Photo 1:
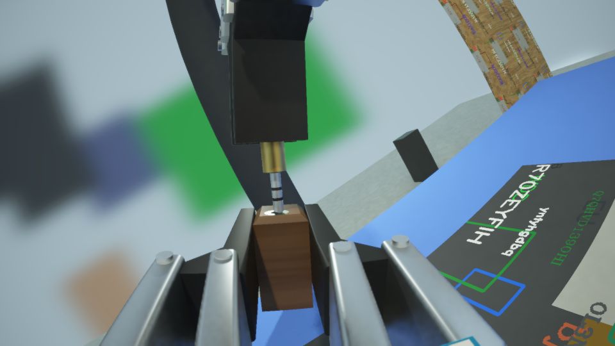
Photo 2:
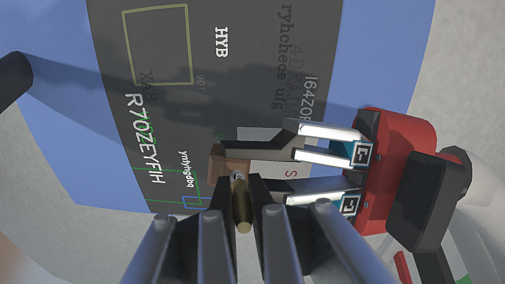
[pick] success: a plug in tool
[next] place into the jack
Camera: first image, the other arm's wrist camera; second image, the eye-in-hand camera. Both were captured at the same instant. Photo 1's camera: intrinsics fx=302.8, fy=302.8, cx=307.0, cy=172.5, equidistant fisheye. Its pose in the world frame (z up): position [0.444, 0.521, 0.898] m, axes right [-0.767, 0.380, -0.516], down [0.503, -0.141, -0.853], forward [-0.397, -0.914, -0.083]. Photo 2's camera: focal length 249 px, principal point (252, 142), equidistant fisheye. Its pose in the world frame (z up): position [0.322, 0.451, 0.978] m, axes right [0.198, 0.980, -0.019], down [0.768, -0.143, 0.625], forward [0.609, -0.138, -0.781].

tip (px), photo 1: (279, 212)
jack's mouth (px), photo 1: (276, 212)
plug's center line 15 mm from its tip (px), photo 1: (274, 168)
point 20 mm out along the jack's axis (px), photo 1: (272, 153)
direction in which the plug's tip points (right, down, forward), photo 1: [0.09, 0.99, 0.09]
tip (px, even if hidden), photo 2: (238, 175)
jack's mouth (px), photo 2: (237, 177)
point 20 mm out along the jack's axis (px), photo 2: (238, 190)
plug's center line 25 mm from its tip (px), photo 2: (240, 195)
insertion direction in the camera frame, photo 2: [-0.09, -0.19, 0.98]
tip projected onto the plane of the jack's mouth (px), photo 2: (238, 175)
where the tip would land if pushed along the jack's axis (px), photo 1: (279, 212)
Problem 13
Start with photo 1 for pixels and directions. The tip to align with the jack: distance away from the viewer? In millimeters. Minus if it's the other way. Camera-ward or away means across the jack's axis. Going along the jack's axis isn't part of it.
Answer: 0.7
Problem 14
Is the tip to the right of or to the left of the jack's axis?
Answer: right
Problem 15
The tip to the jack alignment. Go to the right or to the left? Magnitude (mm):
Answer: 0.8 mm left
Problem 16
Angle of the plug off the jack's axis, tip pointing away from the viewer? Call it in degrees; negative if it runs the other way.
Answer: 0
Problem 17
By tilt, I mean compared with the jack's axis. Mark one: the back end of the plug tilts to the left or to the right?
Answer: left
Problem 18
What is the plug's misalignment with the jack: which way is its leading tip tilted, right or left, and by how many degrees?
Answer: Right, 2 degrees
